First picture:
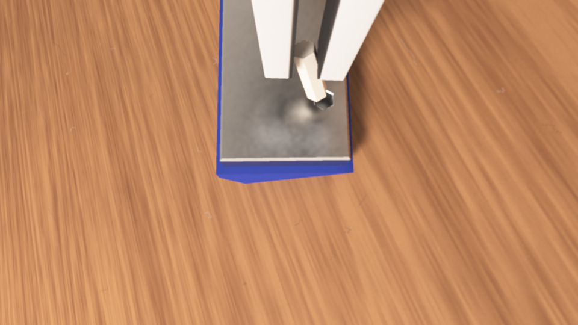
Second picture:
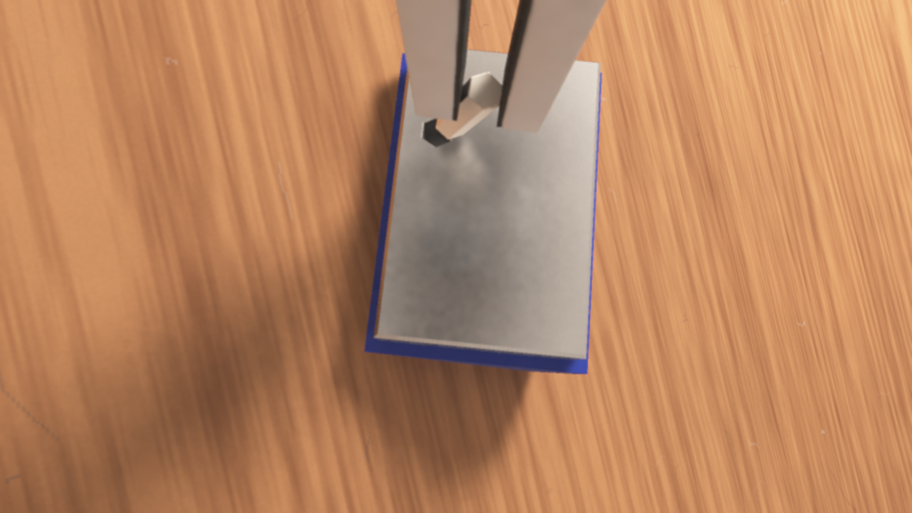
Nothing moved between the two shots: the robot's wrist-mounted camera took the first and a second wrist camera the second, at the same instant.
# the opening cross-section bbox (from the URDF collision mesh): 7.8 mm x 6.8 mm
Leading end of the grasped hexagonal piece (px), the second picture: [450, 123]
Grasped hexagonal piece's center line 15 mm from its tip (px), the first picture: [309, 68]
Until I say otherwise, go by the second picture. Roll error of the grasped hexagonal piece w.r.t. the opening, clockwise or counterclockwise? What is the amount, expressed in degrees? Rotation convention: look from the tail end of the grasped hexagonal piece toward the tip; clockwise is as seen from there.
Clockwise, 3°
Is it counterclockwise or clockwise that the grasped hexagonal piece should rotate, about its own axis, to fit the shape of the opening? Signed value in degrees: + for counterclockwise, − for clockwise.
+3
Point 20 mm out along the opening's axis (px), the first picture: [331, 75]
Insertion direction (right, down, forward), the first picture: [-0.02, 0.20, 0.98]
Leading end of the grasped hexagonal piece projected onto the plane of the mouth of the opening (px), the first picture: [315, 98]
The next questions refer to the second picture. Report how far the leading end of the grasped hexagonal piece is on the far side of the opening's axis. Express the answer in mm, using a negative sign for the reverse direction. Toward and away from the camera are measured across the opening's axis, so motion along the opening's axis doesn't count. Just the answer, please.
-1
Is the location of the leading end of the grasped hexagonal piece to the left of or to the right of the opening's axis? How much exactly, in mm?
Right, 3 mm
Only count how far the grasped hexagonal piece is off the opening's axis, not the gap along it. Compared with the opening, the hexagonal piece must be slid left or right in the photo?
Left
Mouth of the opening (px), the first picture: [323, 99]
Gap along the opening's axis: 6 mm
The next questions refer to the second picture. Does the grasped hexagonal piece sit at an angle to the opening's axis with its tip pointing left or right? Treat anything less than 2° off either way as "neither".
Left
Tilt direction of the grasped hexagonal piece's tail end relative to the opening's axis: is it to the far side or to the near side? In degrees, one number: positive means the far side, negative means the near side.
-10
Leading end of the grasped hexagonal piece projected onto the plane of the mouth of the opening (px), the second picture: [450, 134]
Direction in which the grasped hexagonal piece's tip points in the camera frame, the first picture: [0.25, 0.34, 0.91]
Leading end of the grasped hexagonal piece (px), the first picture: [317, 92]
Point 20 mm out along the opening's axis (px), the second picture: [436, 89]
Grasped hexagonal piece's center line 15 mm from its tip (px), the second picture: [470, 105]
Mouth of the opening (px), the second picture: [437, 131]
